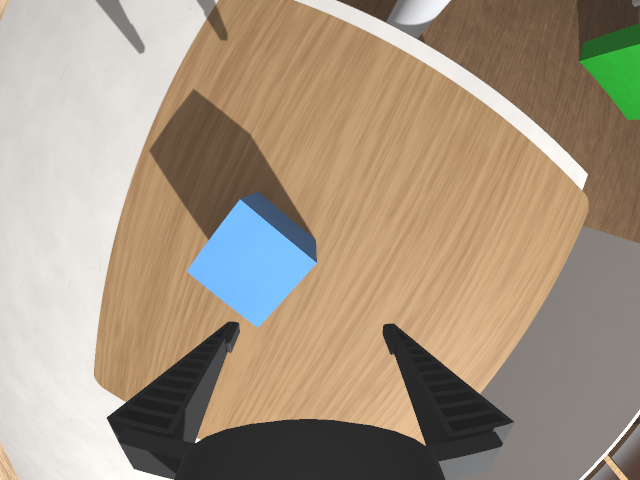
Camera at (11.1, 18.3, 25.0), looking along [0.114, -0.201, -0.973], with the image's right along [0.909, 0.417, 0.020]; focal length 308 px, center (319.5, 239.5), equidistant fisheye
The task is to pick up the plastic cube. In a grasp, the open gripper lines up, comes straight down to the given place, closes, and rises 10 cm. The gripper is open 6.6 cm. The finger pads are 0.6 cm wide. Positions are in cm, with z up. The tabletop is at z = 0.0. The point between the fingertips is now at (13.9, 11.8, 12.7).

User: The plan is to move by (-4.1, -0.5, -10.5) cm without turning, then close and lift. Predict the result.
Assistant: A finger hits the plastic cube on the way in.

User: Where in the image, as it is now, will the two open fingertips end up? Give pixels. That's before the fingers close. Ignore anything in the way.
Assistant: (220, 244) and (304, 246)

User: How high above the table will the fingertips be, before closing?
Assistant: 2.2 cm
